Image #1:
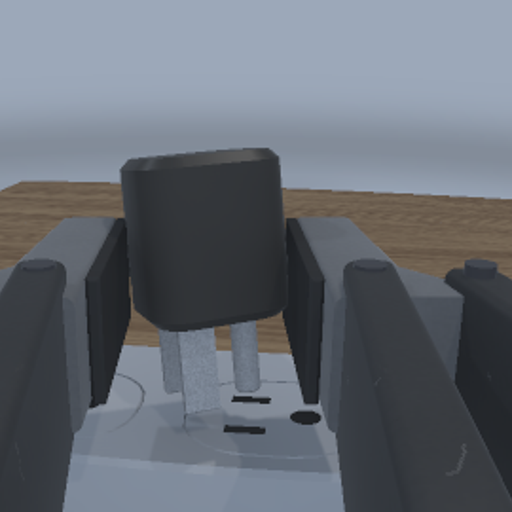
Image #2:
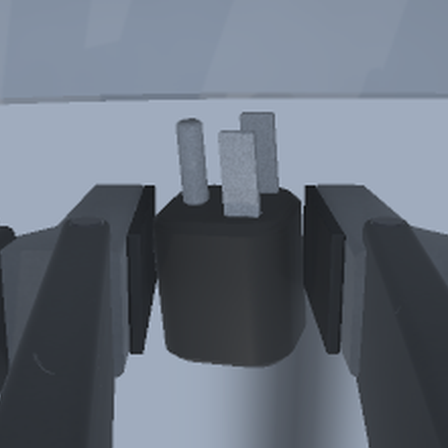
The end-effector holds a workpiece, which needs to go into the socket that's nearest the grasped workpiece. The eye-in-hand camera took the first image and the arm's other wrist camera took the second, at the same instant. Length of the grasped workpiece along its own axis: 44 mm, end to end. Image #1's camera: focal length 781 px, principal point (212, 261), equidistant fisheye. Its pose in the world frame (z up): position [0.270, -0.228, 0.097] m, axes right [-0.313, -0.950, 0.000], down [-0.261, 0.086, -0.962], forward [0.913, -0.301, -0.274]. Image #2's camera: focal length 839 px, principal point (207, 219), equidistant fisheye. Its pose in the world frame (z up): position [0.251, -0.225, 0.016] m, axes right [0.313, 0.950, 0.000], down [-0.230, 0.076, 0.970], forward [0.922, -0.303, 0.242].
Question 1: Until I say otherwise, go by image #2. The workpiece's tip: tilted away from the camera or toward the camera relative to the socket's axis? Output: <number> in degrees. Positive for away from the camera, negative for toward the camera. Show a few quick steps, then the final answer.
Tip at (219, 121)
30 mm back along its center line: (232, 274)
If it were straight, that would be at (218, 281)
The difference has a component of 5.6 px away from the camera
At about 1.65 px/mm, that's 5.6 / 1.65 = 3.4 mm
Its rear end leans asin(3.4 / 30) = 7° that way, so its tip points toward the camera
Answer: -7

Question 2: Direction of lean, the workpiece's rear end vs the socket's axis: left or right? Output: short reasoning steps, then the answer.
Tip at (219, 121)
30 mm back along its center line: (232, 274)
If it were straight, that would be at (218, 281)
The difference has a component of 13.8 px right
At about 5.3 px/mm, that's 13.8 / 5.3 = 2.6 mm
Its rear end leans asin(2.6 / 30) = 5° that way, so its tip points left
Answer: Right

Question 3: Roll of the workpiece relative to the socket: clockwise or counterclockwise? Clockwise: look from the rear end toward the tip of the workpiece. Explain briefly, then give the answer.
Across its tip, its midline runs from (176, 121) to (263, 121)
Matched to the socket, that would run from (173, 126) to (264, 115)
So it's rolled about 27° counterclockwise
Answer: Counterclockwise

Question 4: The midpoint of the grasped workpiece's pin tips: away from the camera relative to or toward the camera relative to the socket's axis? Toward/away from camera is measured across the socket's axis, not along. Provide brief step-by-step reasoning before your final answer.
Image #2: tip at (219, 121), socket at (159, 88)
Image #1: tip at (218, 395), socket at (274, 415)
Let g be the gap along the axis, d the offset away from image #2's camera, and s the offset to the right in image #2
s ≈ 10.7 mm
In image #2 it looks 5.8 mm out along the axis: 1.0 g - 0.09 d = 5.8
In image #1 it looks 3.4 mm out along the axis: 0.89 g + 0.46 d - 0.03 s = 3.4
Solving: g = 5.6 mm, d = -2.7 mm
Answer: Toward
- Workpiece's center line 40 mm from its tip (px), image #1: (199, 177)
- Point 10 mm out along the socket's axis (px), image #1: (276, 367)
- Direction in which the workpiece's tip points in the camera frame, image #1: [0.08, 0.98, 0.16]
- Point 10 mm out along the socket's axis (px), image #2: (160, 143)
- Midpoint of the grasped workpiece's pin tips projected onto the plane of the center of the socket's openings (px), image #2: (219, 89)
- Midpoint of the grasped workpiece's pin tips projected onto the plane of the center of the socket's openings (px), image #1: (218, 422)
